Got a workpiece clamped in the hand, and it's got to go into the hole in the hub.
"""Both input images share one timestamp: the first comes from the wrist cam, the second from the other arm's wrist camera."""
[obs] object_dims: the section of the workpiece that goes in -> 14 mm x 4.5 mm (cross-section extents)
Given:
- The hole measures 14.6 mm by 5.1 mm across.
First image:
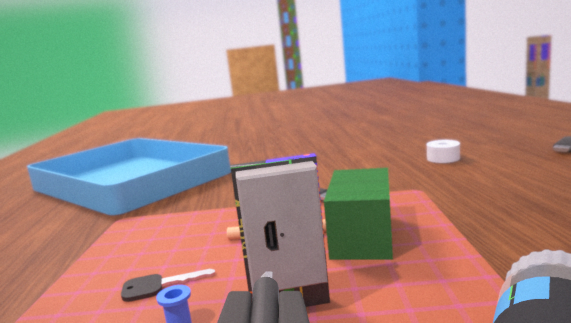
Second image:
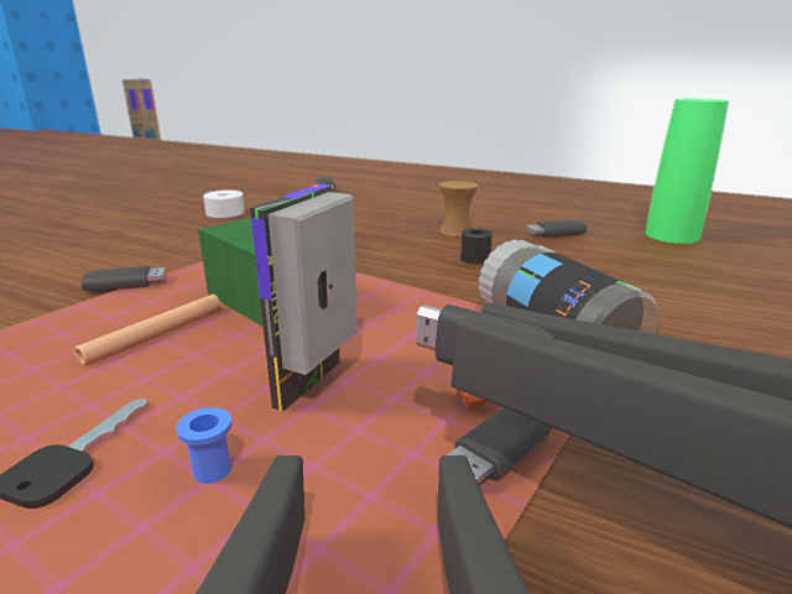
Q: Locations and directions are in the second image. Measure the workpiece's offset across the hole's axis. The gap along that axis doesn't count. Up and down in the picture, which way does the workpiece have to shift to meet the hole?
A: Up
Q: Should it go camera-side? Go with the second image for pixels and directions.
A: No.
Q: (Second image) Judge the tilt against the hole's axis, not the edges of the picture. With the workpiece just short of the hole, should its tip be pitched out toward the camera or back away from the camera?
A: Out toward the camera
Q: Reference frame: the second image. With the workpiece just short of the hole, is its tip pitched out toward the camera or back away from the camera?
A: Back away from the camera
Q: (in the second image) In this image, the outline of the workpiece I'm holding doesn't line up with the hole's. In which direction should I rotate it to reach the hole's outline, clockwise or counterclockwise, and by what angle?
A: Counterclockwise, 7°.
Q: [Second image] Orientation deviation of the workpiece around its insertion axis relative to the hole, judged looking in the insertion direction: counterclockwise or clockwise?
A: clockwise
